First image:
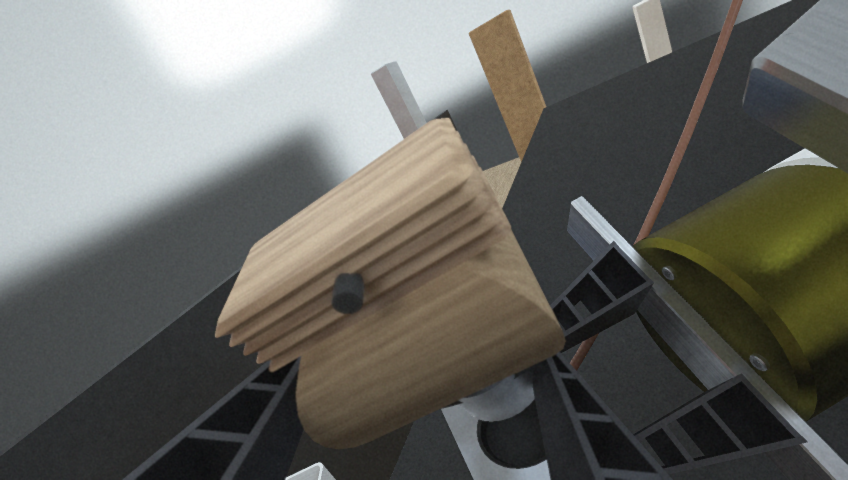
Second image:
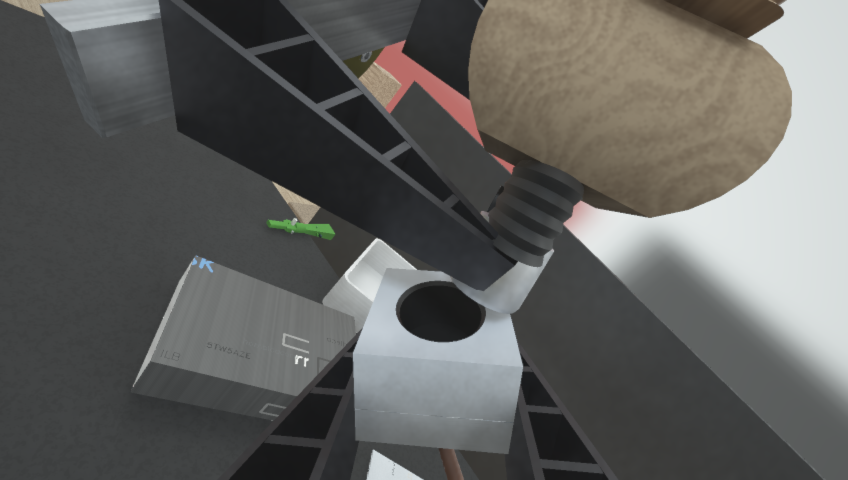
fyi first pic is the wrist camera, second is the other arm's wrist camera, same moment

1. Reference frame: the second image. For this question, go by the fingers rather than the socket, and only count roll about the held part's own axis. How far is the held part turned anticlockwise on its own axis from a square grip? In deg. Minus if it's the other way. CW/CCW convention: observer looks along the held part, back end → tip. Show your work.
Across its tip, its midline runs from (450, 271) to (515, 308)
Square in the fingers, that would run from (452, 270) to (514, 309)
So it's rolled about 12° anticlockwise
So: 12
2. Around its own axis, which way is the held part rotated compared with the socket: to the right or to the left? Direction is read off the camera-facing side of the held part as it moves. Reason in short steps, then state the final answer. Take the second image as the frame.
Across its tip, its midline runs from (450, 271) to (515, 308)
Matched to the socket, that would run from (450, 273) to (514, 305)
So it's rolled about 10° to the left
So: left
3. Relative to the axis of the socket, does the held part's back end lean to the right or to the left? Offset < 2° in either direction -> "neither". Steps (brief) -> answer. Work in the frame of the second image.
Tip at (482, 289)
50 mm back along its center line: (595, 95)
If it were straight, that would be at (508, 62)
The difference has a component of 98.8 px to the right
At about 4.98 px/mm, that's 98.8 / 4.98 = 19.8 mm
Its back end leans asin(19.8 / 50) = 23° that way, so its tip points to the left
So: right
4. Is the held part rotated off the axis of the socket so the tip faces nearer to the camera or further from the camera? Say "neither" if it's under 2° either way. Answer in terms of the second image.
nearer
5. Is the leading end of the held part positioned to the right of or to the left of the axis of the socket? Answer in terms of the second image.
right
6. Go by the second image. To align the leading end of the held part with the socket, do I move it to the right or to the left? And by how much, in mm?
left, 9.8 mm
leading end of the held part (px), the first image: (503, 389)
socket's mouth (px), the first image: (522, 423)
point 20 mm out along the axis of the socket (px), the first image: (517, 415)
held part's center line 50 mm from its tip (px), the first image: (408, 293)
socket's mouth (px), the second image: (440, 307)
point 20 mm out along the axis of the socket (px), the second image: (446, 232)
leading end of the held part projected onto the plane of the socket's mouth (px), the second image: (480, 310)
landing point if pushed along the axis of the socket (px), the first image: (505, 392)
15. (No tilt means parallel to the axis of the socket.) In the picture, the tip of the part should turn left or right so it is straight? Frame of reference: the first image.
left
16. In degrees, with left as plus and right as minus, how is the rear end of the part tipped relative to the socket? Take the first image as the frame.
+19°
